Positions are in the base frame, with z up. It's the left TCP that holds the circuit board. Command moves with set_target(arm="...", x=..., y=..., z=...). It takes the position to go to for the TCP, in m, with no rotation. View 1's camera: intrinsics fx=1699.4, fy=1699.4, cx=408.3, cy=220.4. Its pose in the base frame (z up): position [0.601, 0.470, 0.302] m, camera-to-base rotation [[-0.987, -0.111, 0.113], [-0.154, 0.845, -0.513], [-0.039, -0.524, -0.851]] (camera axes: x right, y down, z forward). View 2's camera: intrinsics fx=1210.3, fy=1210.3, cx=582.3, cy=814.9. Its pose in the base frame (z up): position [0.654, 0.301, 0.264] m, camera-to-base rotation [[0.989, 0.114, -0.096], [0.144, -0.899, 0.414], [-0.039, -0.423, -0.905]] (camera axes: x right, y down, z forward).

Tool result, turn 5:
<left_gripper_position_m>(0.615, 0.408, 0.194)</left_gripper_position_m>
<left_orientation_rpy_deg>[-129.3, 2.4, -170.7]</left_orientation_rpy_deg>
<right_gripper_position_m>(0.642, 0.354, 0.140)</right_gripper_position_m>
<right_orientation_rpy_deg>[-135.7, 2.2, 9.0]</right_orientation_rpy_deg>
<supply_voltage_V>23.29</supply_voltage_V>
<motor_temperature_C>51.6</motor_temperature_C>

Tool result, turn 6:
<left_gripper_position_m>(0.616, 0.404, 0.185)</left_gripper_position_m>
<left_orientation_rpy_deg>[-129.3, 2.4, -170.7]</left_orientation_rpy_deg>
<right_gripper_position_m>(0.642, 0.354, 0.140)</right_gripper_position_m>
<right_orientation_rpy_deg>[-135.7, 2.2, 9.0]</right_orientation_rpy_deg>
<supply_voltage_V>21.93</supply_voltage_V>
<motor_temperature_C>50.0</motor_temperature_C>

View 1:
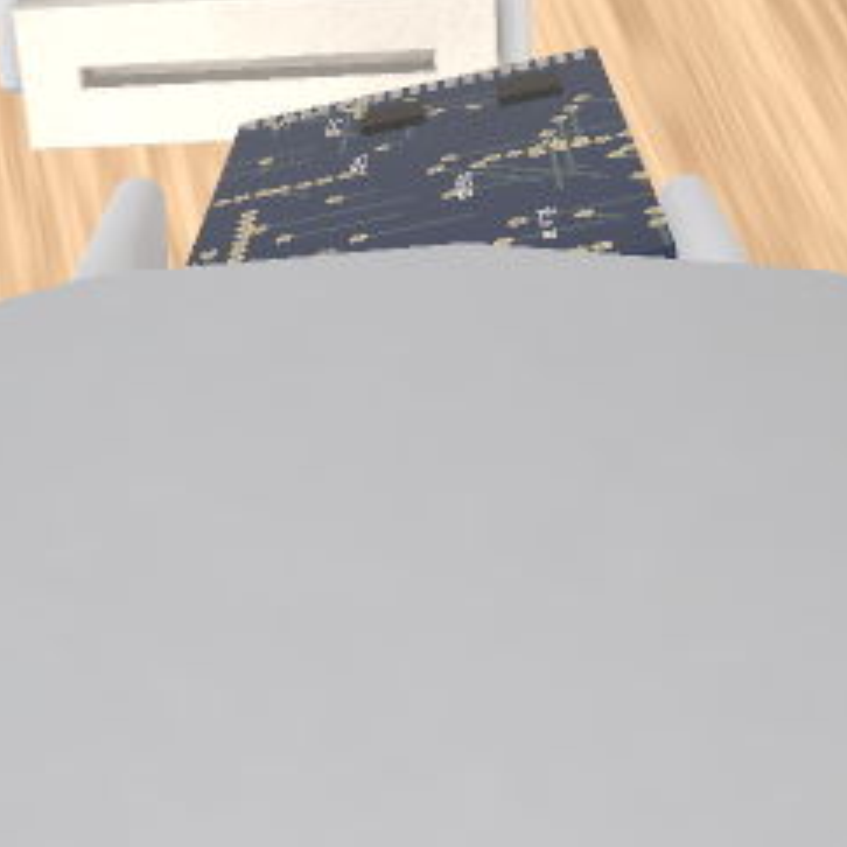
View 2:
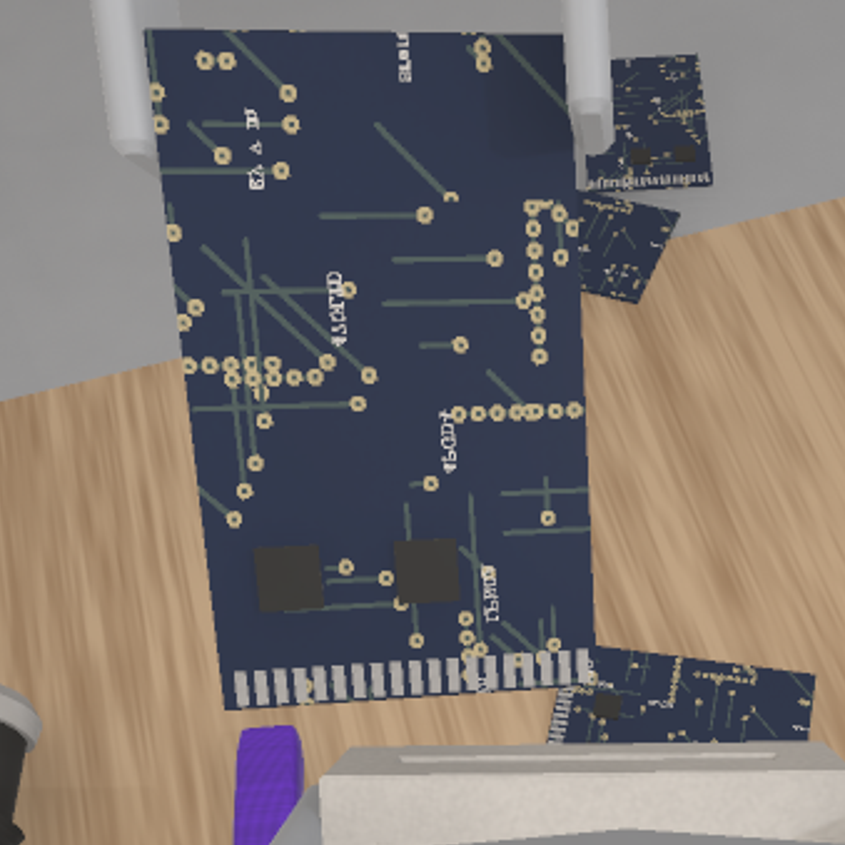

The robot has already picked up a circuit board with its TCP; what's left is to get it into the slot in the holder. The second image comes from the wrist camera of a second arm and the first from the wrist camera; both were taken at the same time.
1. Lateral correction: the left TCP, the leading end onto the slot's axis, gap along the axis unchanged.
set_target(arm="left", x=0.634, y=0.406, z=0.185)
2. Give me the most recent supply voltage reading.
21.93 V
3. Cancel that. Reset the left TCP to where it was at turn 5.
set_target(arm="left", x=0.615, y=0.408, z=0.194)
